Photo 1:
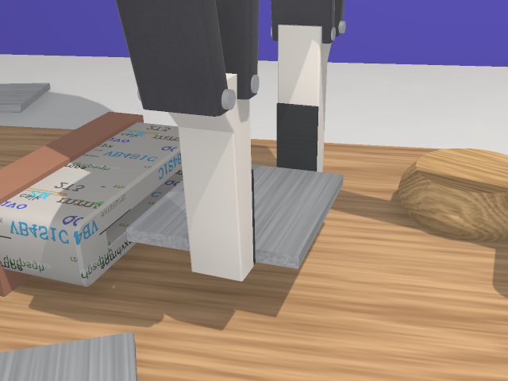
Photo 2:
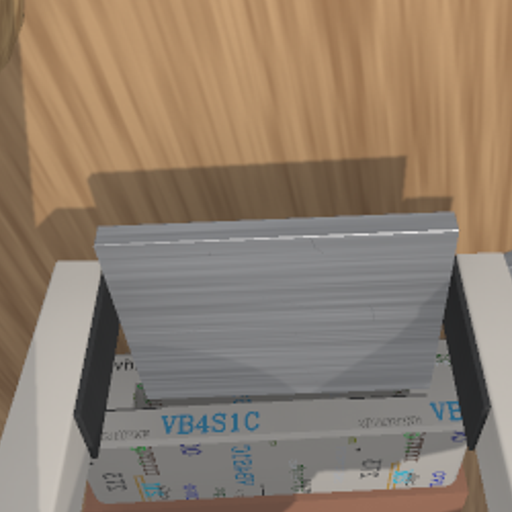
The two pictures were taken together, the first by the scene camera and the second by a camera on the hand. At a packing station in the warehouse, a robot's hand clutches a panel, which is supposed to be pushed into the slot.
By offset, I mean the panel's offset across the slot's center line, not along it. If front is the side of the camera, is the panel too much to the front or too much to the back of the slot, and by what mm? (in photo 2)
Too much to the front, 3.8 mm.
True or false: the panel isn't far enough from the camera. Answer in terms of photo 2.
True
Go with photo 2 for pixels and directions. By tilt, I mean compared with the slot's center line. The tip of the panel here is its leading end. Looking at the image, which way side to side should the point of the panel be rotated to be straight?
Left
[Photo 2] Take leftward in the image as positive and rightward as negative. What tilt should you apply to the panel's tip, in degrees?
1.6°
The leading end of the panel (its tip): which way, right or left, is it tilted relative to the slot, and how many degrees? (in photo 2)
Right, 1.6°
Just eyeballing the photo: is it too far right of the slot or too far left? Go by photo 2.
It's too far right.
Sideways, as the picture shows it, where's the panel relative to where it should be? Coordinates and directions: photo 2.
Too far right
